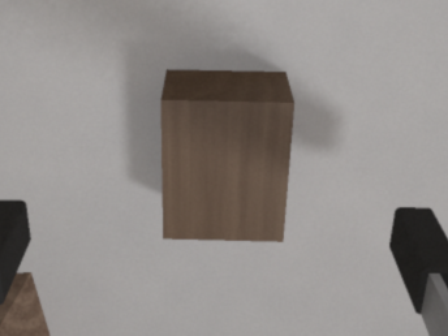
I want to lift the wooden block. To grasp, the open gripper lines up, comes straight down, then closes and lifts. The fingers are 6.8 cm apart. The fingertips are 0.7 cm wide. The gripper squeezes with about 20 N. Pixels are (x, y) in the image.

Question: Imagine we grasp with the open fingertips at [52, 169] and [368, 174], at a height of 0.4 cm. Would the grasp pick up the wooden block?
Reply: Yes
